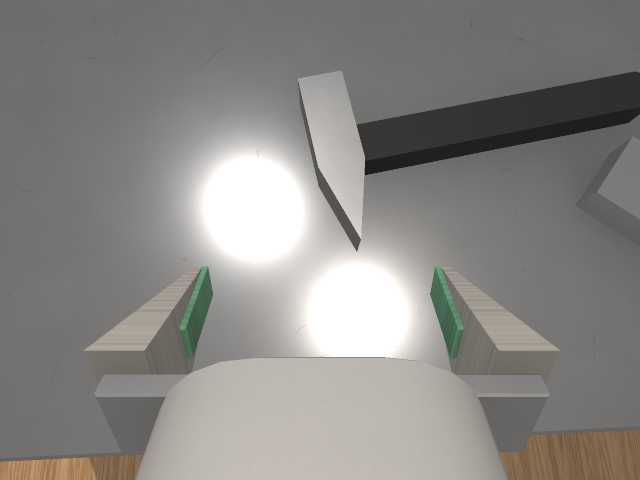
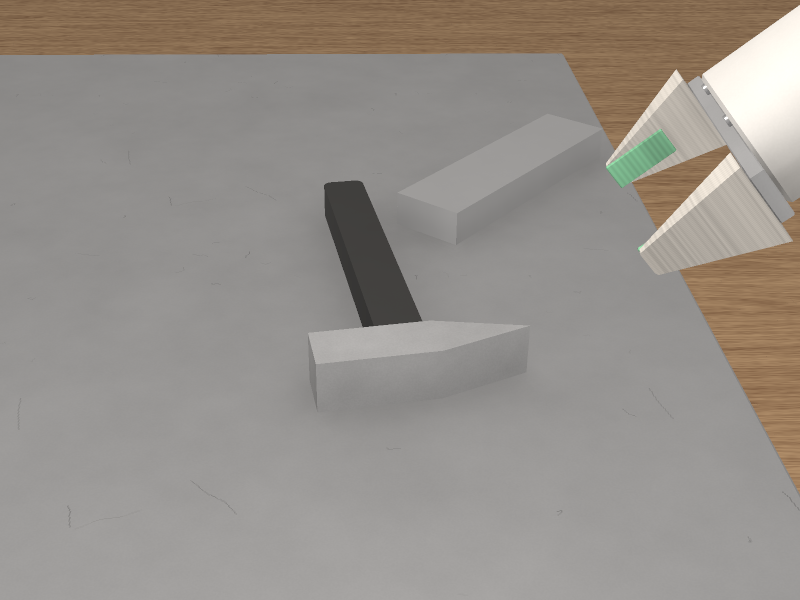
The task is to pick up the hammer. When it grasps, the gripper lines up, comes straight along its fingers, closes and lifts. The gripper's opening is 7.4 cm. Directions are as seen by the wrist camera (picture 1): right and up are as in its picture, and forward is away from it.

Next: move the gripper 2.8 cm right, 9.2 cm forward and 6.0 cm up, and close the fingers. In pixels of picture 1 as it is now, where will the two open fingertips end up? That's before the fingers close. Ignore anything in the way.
(303, 154) and (438, 154)

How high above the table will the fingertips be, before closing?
1.9 cm

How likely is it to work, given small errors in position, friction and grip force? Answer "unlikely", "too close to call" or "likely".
likely
